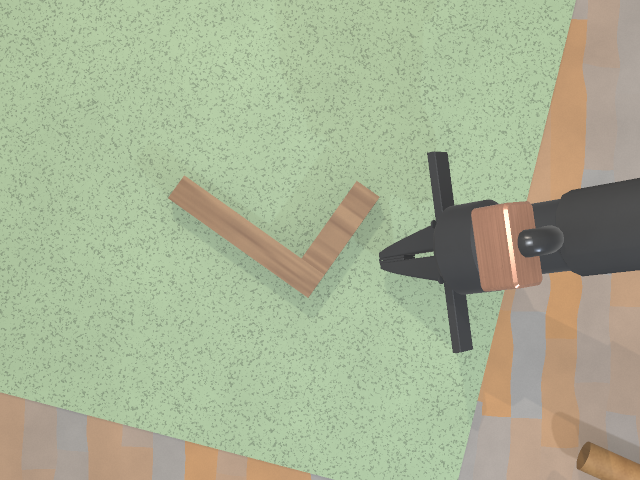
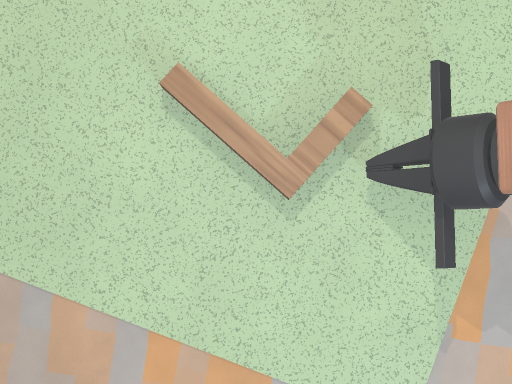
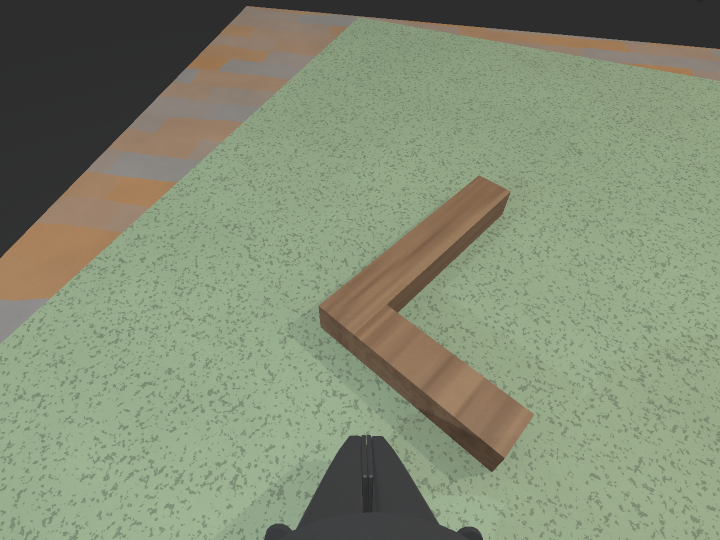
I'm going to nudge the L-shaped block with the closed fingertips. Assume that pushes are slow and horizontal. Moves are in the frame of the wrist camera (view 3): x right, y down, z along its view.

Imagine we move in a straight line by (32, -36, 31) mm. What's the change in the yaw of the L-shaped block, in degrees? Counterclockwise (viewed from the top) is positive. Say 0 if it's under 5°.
13
